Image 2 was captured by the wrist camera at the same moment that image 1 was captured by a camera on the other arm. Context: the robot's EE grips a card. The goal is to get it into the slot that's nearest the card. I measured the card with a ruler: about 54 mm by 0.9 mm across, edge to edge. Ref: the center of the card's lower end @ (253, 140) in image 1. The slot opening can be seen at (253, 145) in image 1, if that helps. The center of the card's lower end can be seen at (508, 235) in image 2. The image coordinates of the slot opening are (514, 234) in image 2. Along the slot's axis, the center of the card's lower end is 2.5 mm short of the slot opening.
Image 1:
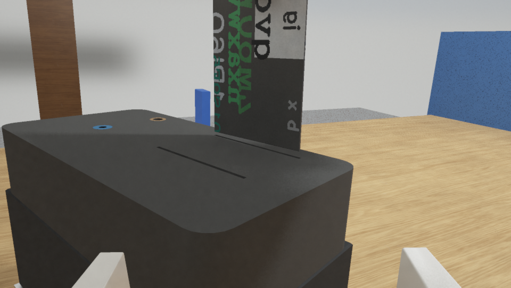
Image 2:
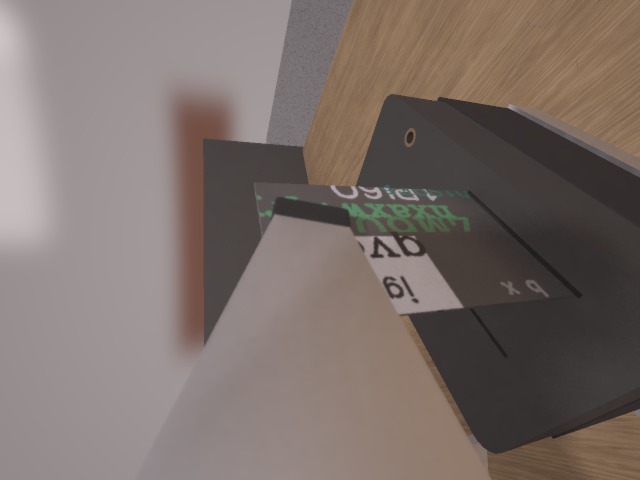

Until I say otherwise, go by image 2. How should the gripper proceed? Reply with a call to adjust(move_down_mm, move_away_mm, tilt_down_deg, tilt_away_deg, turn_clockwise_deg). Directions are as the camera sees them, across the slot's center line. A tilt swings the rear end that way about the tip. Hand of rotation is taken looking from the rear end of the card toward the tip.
adjust(0.0, -0.1, 0, -1, 0)

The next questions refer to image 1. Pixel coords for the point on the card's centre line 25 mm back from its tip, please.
(254, 88)

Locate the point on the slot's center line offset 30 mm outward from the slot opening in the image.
(255, 83)

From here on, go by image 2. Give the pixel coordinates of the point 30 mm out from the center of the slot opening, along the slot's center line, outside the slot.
(446, 236)

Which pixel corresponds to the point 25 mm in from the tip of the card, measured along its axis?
(450, 235)

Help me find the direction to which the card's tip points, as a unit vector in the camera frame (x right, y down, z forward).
[0.95, -0.01, 0.30]

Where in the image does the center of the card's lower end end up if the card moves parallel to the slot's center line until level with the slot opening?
(513, 235)

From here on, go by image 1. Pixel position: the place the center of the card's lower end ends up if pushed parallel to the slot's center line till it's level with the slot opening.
(253, 145)
